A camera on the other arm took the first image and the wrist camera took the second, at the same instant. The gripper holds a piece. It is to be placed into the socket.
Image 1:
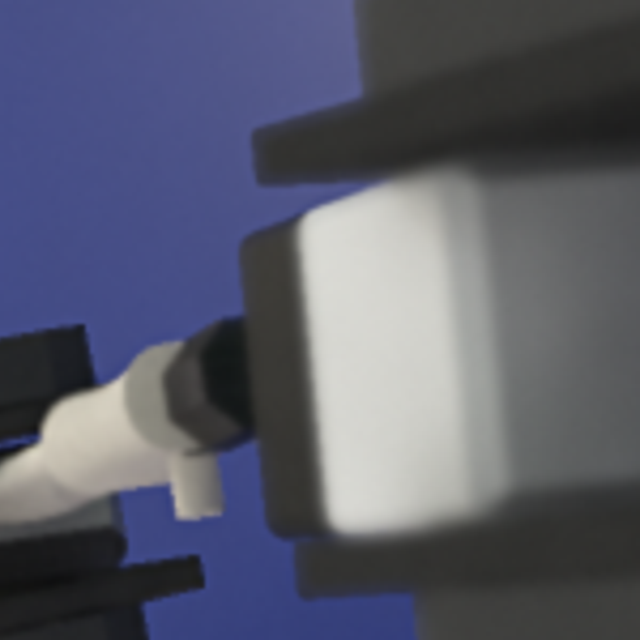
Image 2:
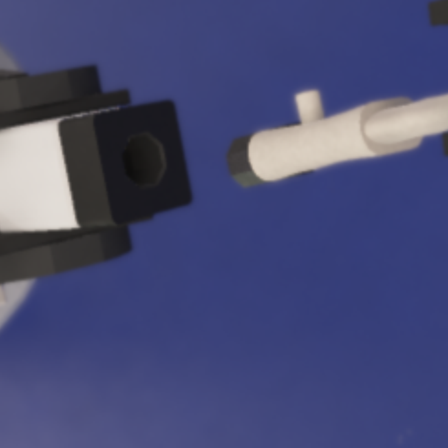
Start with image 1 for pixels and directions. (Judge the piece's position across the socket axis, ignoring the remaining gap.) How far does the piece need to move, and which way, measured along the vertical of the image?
1.5 mm toward the bottom

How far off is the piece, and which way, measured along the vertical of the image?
1.5 mm toward the top

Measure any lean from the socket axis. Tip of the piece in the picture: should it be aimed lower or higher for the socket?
lower
